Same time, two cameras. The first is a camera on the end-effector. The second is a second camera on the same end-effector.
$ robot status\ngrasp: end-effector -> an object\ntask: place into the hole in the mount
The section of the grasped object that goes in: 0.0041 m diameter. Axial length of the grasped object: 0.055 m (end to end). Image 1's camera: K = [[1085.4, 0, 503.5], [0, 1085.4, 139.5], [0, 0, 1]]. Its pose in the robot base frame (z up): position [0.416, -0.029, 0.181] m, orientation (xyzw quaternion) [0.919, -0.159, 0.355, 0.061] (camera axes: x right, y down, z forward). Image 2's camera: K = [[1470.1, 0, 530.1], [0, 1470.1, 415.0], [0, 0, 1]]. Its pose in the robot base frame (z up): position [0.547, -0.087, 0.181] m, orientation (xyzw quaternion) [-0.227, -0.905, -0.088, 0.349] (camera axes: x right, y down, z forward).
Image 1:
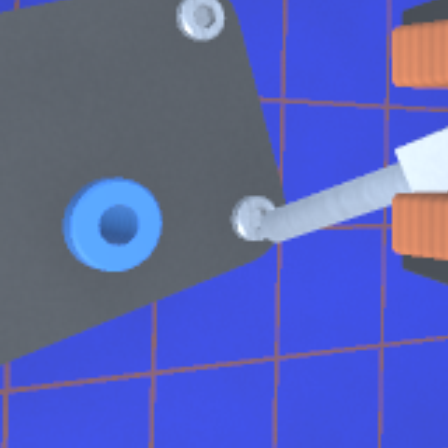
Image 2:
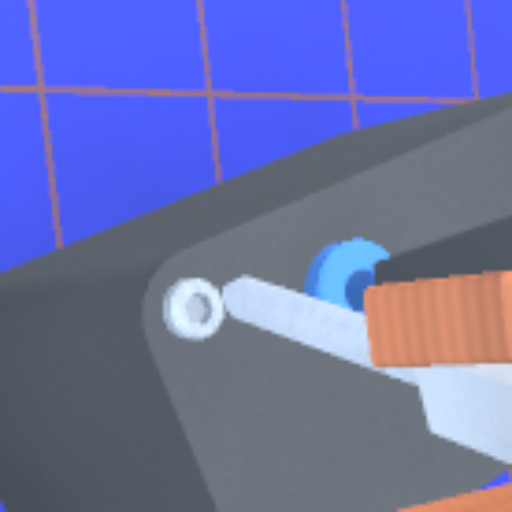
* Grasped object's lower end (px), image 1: (265, 229)
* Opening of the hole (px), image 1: (119, 225)
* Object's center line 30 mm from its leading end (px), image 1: (410, 178)
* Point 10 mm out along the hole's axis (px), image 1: (156, 230)
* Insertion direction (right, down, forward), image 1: [-0.67, 0.00, 0.74]
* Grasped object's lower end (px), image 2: (231, 293)
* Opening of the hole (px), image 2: (364, 292)
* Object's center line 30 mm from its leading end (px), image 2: (426, 361)
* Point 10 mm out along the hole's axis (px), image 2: (423, 286)
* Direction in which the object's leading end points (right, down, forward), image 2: [-0.66, -0.24, 0.71]
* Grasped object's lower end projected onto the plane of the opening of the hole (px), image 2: (214, 295)
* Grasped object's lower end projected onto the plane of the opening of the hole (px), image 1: (253, 228)
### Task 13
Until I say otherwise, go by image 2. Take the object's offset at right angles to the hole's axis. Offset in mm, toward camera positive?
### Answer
17.6 mm
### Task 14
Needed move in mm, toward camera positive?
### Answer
-17.6 mm
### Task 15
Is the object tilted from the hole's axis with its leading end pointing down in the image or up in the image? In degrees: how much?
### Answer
Up, 14°
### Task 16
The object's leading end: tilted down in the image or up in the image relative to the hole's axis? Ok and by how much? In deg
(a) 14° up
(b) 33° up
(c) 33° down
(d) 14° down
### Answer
a
